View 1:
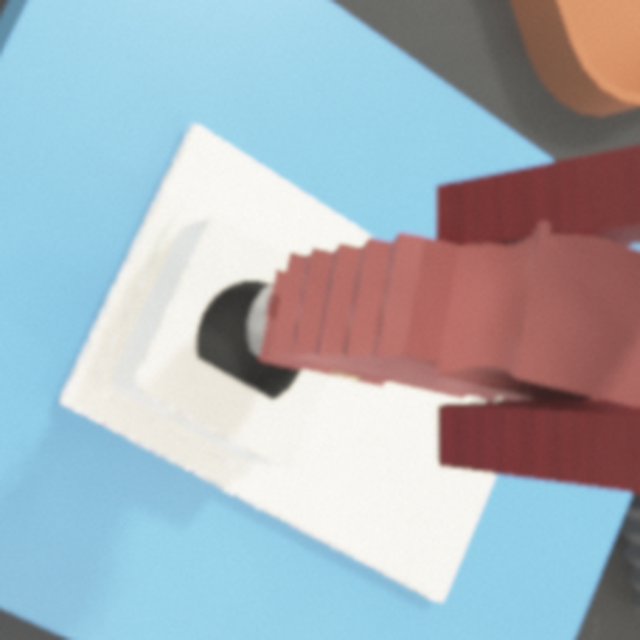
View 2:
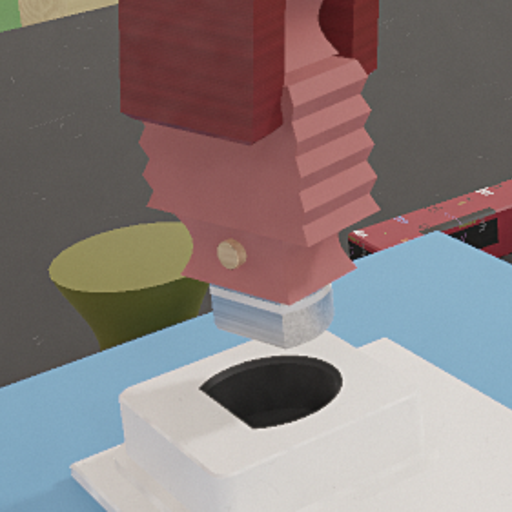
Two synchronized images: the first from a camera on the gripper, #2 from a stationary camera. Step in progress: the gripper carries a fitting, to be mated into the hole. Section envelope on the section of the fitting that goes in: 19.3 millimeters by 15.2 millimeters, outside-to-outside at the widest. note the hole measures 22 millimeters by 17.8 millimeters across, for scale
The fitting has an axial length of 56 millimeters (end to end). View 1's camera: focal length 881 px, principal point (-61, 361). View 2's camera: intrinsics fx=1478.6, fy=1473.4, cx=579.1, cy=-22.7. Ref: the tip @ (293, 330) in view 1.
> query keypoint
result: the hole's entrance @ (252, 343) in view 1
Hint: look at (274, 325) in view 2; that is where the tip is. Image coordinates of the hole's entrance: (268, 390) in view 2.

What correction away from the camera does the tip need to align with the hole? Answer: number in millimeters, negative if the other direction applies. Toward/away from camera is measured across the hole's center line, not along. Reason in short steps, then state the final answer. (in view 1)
View 1: tip at (293, 330), hole at (252, 343)
View 2: tip at (274, 325), hole at (268, 390)
Let g be the gap along the axis, d the offset away from view 1's camera, and s the offset downward in view 1
s ≈ -2.1 mm
In view 1 it looks 6.9 mm out along the axis: 0.56 g + 0.83 d + 0.01 s = 6.9
In view 2 it looks 9.9 mm out along the axis: 0.89 g - 0.27 d - 0.38 s = 9.9
Solving: g = 10.6 mm, d = 1.2 mm
Answer: -1.2
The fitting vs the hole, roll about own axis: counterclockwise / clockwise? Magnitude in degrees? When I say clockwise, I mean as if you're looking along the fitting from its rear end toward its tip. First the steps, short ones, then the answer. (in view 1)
Across its tip, its midline runs from (286, 370) to (301, 290)
Matched to the hole, that would run from (277, 366) to (310, 294)
So it's rolled about 16° counterclockwise
Answer: counterclockwise, 16 degrees
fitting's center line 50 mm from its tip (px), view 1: (558, 321)
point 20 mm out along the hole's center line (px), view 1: (324, 341)
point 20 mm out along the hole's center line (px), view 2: (255, 276)
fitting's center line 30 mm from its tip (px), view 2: (255, 150)
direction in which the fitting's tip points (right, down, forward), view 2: [0.05, 0.97, 0.23]
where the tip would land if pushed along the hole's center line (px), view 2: (281, 385)
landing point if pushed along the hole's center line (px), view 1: (257, 331)
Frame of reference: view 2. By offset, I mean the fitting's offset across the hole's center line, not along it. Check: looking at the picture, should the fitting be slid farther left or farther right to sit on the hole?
Farther left
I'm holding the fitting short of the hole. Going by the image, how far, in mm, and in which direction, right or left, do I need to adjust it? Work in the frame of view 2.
2.1 mm, left
